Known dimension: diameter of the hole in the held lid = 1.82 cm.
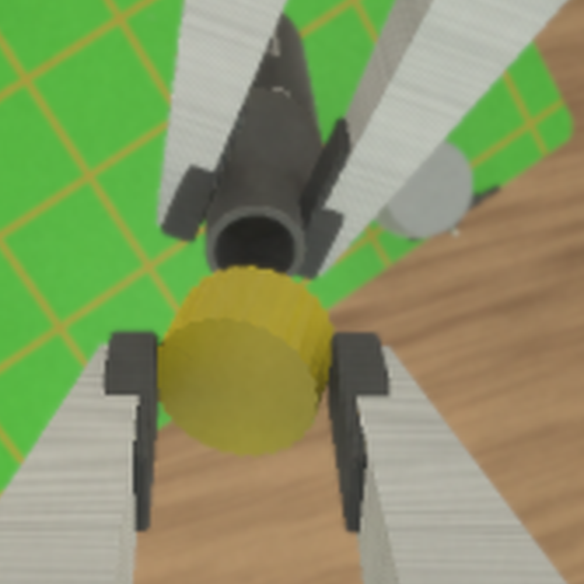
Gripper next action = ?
Swing the held lid's rear end 16° right, pivoting on its leading end. Move the held lid 6 mm to the far side. Then push it straight on.
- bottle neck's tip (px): [255, 251]
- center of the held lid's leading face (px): [256, 335]
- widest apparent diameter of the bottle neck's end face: 101 px
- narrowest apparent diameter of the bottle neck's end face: 86 px
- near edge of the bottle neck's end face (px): [252, 206]
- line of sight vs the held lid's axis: 37°
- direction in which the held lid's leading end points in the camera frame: [0.27, -0.56, 0.79]
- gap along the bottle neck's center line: 33 mm
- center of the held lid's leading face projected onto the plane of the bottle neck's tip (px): [250, 222]
